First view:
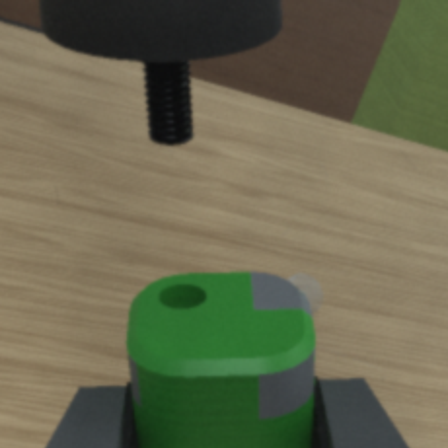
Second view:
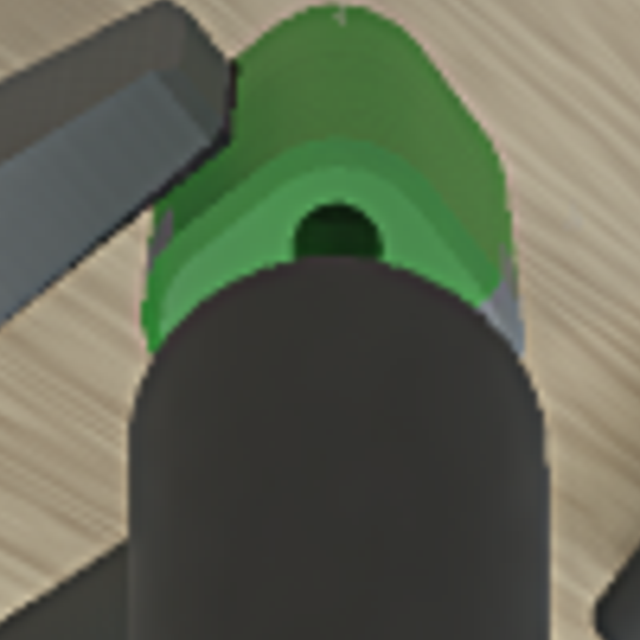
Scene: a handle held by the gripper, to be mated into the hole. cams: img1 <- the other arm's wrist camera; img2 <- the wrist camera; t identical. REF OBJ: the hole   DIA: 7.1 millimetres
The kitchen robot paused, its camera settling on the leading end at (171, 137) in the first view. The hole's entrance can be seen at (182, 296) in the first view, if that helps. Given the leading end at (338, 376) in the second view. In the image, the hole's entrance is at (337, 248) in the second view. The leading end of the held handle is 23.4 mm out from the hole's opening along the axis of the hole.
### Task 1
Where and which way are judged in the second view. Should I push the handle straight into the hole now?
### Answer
Yes. It's lined up and straight, so push it straight in.
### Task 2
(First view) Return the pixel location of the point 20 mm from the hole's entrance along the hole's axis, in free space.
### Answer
(173, 163)
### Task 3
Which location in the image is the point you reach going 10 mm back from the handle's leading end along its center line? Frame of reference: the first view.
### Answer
(165, 56)
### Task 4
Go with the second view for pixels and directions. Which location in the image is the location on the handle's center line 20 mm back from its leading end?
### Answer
(339, 504)
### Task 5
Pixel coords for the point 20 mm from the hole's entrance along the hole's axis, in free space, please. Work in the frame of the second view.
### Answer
(338, 356)
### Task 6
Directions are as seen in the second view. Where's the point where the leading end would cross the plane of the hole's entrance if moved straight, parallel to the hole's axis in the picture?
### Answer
(337, 248)
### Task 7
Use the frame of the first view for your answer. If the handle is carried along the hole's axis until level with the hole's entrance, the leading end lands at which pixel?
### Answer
(182, 296)
